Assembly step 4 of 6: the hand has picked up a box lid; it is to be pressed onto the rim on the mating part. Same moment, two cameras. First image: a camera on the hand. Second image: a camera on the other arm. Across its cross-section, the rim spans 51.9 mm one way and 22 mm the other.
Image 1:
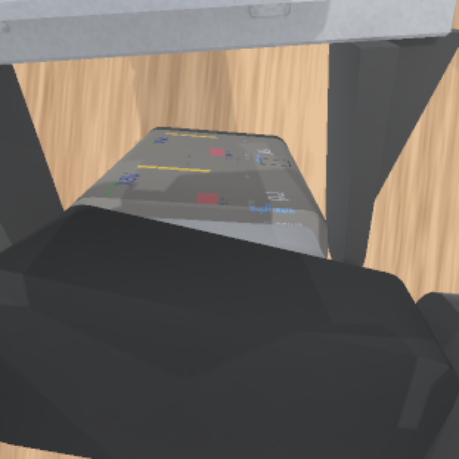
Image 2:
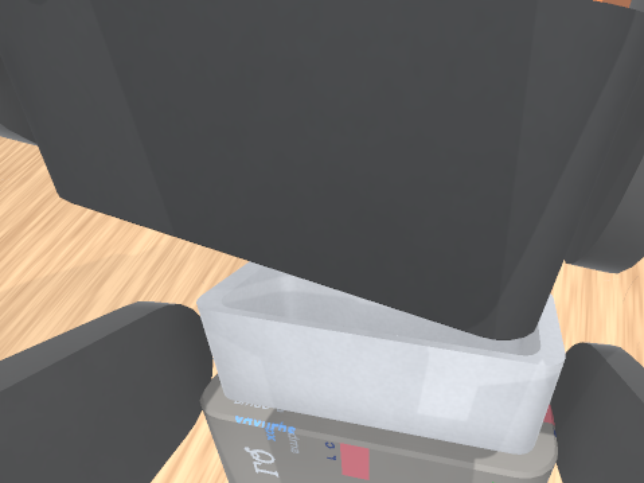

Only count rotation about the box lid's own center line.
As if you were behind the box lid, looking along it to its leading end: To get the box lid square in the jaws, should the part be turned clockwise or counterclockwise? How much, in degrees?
8° counterclockwise
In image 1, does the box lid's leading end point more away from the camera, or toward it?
away
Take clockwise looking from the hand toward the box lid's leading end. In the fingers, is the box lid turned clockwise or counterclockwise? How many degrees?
8° clockwise
